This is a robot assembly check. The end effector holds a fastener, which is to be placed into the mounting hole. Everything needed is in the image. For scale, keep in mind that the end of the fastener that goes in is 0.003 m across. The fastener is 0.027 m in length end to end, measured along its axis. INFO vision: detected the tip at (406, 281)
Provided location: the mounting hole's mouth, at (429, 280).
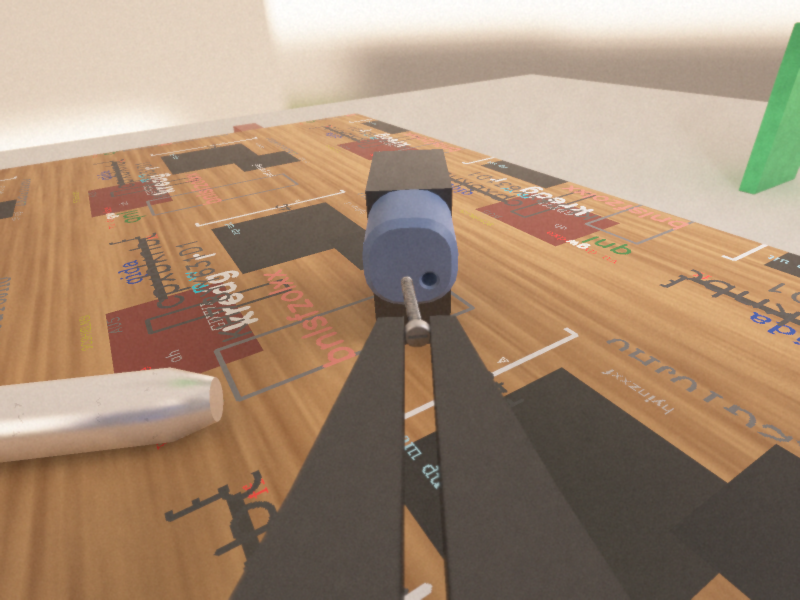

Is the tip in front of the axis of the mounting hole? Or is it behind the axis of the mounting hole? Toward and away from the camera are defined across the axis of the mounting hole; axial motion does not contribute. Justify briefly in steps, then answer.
Tip at (406, 281), mounting hole at (429, 280)
Gap along the axis ≈ 9.8 mm
Pushed straight in, it lands at (406, 263)
Its miss has a component of 17.5 px toward the viewer
Scale that way ≈ 3.19 px/mm
Offset = 17.5 / 3.19 = 5.5 mm
Answer: In front

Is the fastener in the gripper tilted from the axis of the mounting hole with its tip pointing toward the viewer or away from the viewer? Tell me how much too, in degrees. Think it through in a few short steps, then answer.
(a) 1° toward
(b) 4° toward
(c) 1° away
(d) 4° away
Tip at (406, 281)
20 mm back along its center line: (414, 320)
If it were straight, that would be at (406, 326)
The difference has a component of 5.0 px toward the viewer
At about 3.74 px/mm, that's 5.0 / 3.74 = 1.3 mm
Its tail end leans asin(1.3 / 20) = 4° that way, so its tip points away from the viewer
Answer: d

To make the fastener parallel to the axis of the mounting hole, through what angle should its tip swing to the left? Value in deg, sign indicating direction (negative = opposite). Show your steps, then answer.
Tip at (406, 281)
20 mm back along its center line: (414, 320)
If it were straight, that would be at (406, 326)
The difference has a component of 8.5 px to the right
At about 4.54 px/mm, that's 8.5 / 4.54 = 1.9 mm
Its tail end leans asin(1.9 / 20) = 5° that way, so its tip points to the left
Answer: -5

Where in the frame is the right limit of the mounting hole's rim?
(437, 280)

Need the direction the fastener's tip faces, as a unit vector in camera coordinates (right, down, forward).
[-0.08, -0.46, 0.88]

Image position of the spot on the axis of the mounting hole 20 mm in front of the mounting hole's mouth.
(432, 320)

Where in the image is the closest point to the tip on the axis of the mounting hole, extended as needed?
(431, 298)

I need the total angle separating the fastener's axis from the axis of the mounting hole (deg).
7
